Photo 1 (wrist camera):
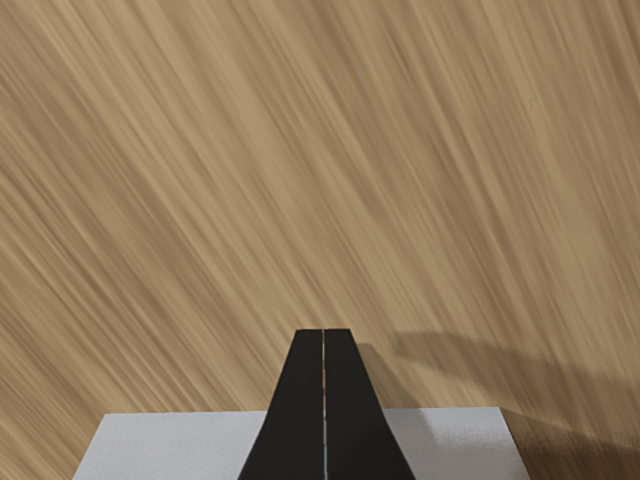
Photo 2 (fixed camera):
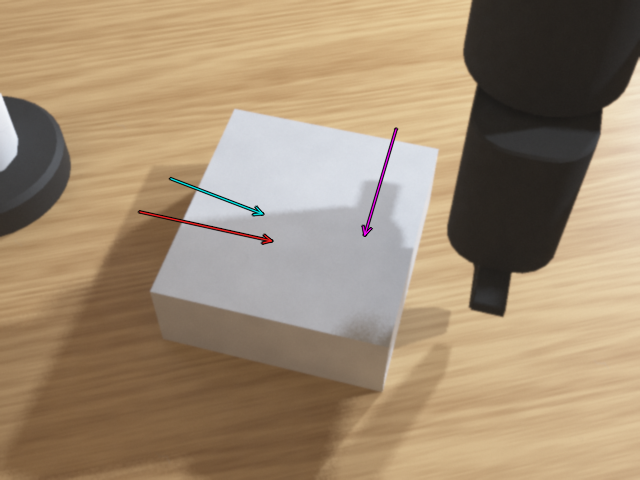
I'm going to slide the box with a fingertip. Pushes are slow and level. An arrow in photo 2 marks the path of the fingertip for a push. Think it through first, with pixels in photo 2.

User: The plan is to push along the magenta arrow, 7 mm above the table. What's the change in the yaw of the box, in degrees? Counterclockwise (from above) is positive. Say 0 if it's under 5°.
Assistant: Center of mass: (304, 241)
Path: (396, 129) to (364, 235)
Looking along the push, its line passes 26 mm left of the center of mass.
Pushing on the left turns it clockwise.
Answer: -15
